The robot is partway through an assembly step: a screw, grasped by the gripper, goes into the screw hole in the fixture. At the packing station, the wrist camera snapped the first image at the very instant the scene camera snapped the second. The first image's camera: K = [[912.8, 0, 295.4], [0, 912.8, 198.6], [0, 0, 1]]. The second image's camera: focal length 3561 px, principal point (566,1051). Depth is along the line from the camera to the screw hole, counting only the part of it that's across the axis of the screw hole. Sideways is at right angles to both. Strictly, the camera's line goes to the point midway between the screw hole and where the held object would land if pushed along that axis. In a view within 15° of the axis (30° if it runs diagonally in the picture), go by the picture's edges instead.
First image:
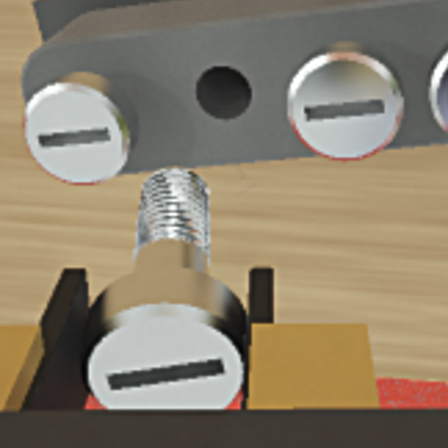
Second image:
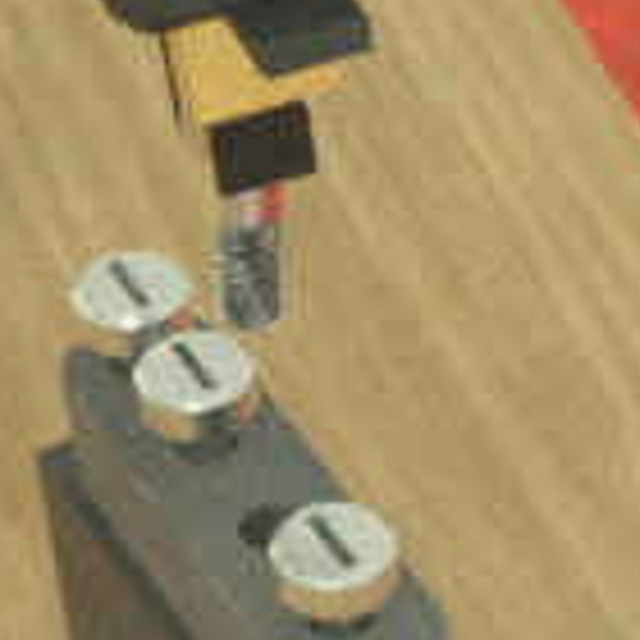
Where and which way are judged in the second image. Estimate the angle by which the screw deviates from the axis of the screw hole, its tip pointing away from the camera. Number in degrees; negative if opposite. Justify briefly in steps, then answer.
Tip at (249,318)
20 mm back along its center line: (248,213)
If it were straight, that would be at (238,228)
The difference has a component of 16.3 px away from the camera
At about 3.61 px/mm, that's 16.3 / 3.61 = 4.5 mm
Its back end leans asin(4.5 / 20) = 13° that way, so its tip points toward the camera
Answer: -13
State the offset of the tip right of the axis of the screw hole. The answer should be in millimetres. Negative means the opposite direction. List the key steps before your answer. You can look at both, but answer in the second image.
Tip at (249,318), screw hole at (271,527)
Gap along the axis ≈ 49.2 mm
Pushed straight in, it lands at (274,522)
Its miss has a component of 4.4 px right
Scale that way ≈ 5.29 px/mm
Offset = 4.4 / 5.29 = 0.8 mm
Answer: +0.8
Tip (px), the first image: (175,194)
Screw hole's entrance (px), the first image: (223,93)
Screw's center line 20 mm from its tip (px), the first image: (171,266)
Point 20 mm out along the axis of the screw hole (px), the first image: (204,126)
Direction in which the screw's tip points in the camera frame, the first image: [-0.08, -0.56, 0.82]
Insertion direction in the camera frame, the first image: [0.12, -0.43, 0.89]
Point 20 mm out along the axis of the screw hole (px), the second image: (261,447)
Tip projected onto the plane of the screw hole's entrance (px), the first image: (228,98)
